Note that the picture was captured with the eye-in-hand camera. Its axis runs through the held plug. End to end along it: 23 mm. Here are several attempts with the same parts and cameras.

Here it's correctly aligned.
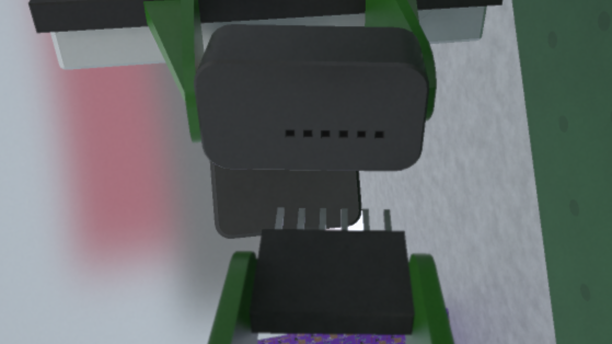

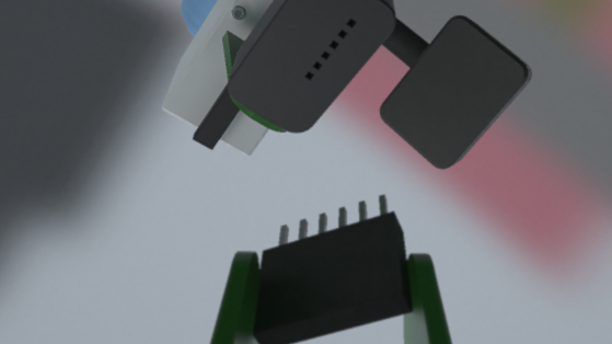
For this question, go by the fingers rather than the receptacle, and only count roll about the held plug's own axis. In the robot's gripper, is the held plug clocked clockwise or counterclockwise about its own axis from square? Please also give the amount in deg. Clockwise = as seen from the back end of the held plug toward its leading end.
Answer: counterclockwise, 23°
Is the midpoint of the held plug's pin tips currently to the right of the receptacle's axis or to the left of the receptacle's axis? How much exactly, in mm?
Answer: right, 1.4 mm
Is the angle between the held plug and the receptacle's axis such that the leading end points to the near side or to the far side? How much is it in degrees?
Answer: far side, 2°

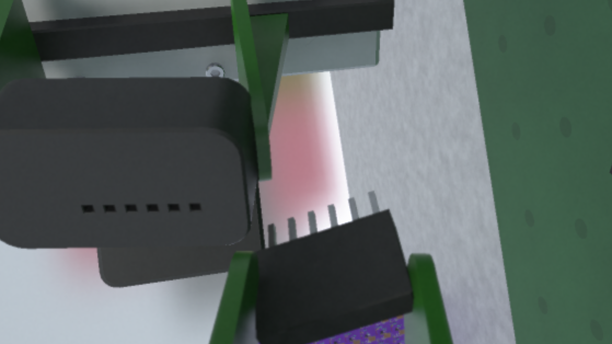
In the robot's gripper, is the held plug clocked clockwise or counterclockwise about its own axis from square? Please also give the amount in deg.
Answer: counterclockwise, 19°
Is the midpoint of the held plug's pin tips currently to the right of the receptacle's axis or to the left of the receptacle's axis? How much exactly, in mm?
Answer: right, 28.8 mm

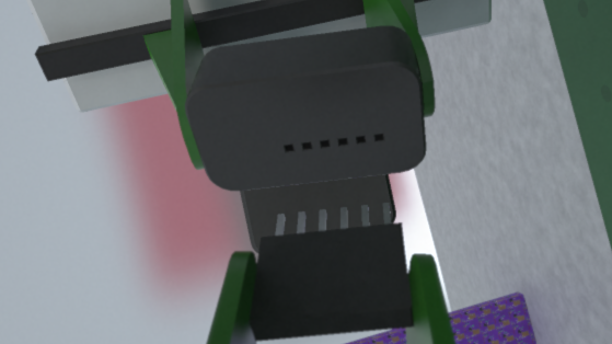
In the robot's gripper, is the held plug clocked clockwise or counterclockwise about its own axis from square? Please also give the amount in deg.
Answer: counterclockwise, 9°
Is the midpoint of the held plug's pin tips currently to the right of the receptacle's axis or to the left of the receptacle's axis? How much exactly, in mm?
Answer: 0.0 mm
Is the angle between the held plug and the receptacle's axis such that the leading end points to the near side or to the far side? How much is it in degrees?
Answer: 0°

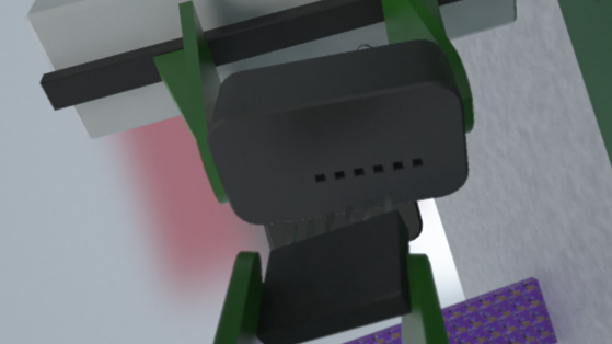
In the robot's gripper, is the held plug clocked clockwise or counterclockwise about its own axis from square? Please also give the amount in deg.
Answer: counterclockwise, 27°
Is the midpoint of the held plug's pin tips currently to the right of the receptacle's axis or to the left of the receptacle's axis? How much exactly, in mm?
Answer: left, 5.4 mm
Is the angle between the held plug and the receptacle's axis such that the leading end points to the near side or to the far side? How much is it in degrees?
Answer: far side, 1°

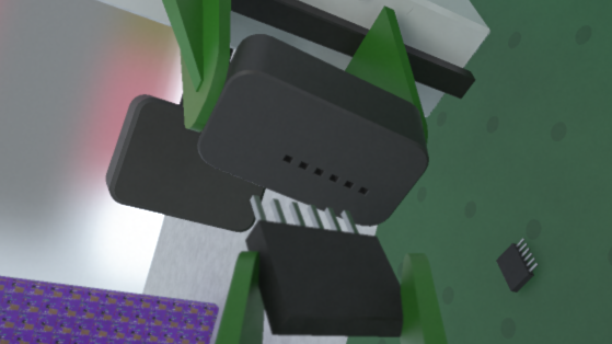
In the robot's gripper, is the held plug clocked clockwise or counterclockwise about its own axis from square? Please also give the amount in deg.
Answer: clockwise, 31°
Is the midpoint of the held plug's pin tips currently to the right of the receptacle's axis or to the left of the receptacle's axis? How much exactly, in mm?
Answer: left, 4.1 mm
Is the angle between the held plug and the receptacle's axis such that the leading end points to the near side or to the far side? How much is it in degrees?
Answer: near side, 7°

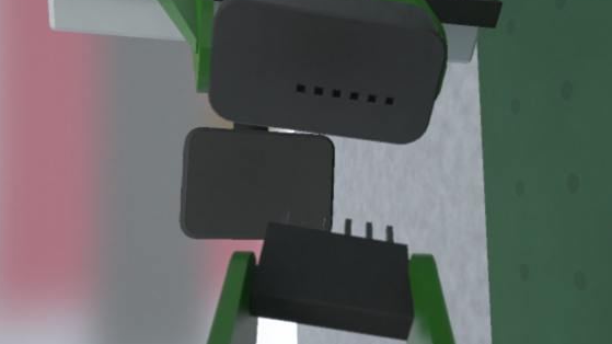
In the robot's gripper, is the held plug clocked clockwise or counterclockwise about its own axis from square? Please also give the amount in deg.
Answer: clockwise, 9°
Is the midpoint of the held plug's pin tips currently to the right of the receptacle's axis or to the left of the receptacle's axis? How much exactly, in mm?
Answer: left, 2.4 mm
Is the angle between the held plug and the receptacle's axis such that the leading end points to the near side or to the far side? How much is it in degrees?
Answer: far side, 1°

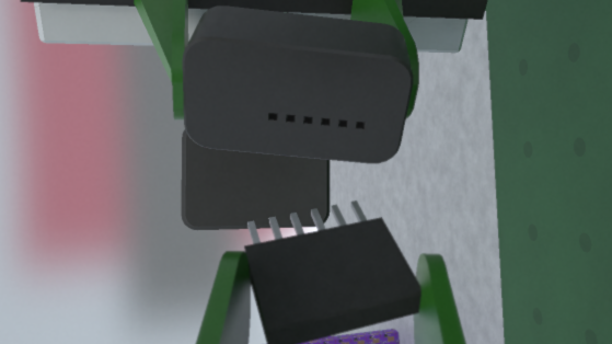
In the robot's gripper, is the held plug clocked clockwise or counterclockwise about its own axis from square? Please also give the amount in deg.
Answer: 0°
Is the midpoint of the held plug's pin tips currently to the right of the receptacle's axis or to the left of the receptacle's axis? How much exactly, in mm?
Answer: left, 1.4 mm
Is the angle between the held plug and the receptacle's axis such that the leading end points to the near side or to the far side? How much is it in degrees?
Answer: 0°
